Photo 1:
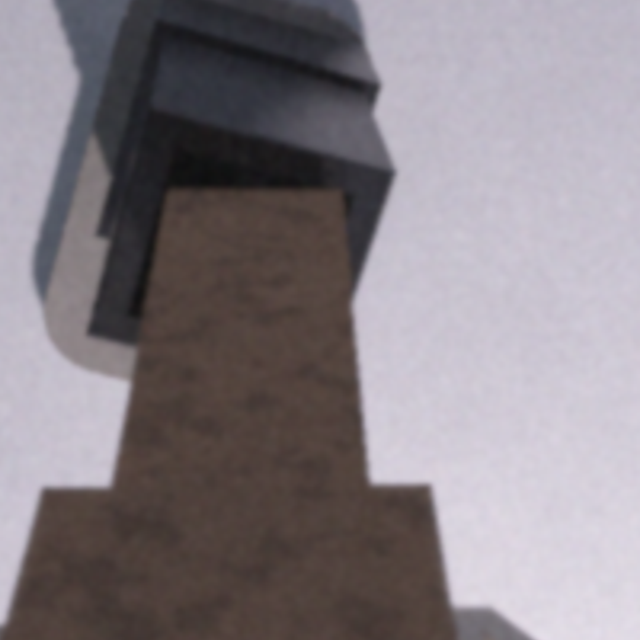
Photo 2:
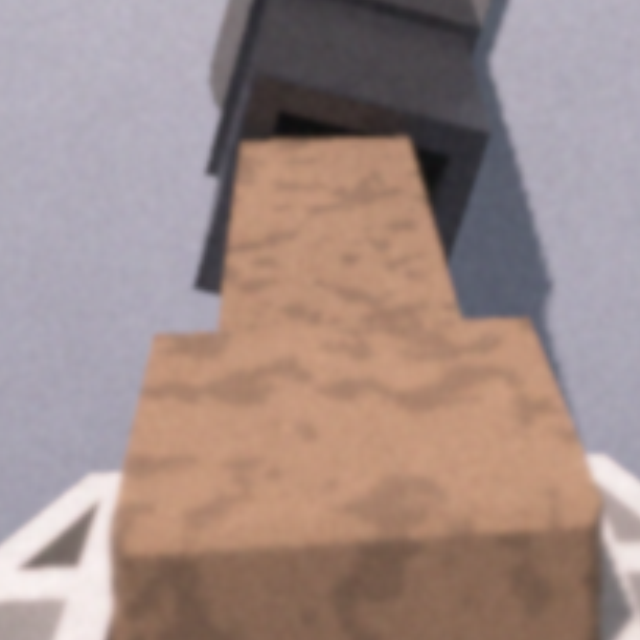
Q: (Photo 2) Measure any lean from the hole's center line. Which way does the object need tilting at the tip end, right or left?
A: Right
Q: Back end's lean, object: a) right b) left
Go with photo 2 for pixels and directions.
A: a
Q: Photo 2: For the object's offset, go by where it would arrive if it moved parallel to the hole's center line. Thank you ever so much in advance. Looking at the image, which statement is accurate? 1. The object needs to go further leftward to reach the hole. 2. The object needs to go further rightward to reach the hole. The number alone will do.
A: 2
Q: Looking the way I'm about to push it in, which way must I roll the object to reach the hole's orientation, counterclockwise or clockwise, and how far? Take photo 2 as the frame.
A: Clockwise, 16°.
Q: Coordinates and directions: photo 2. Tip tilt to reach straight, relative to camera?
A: 5° toward the camera.
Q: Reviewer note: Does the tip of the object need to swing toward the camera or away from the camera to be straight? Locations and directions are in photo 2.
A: The tip needs to swing 5° toward the camera.
